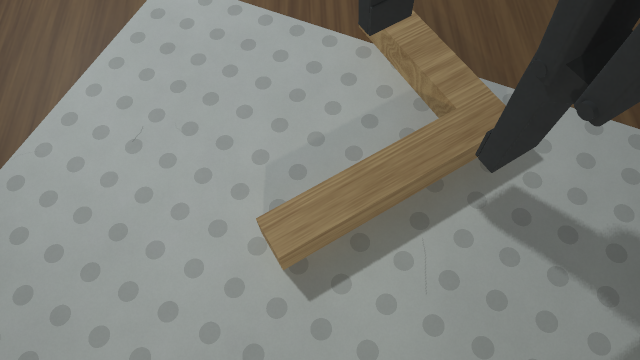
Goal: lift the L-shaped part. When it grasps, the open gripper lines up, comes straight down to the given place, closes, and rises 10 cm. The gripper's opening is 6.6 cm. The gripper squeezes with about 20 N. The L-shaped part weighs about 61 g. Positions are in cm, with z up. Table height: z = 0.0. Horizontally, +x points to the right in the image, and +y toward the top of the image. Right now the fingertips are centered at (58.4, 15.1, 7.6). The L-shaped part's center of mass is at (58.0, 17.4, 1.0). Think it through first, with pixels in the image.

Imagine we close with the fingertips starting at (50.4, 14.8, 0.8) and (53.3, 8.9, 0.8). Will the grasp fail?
Open fingertips: (258, 170) and (315, 283)
Their height above the table: 0.8 cm
Way in: clear.
The fingers overlap it by 1.1 cm from their tips.
Width at the pads: 2.2 cm
Once gripped, the pads press on it head-on.
Weight: about 61 g
Center of mass: (402, 124), 8.5 cm horizontally from the middle of where it's gripped
The pads can hold that.
Answer: No
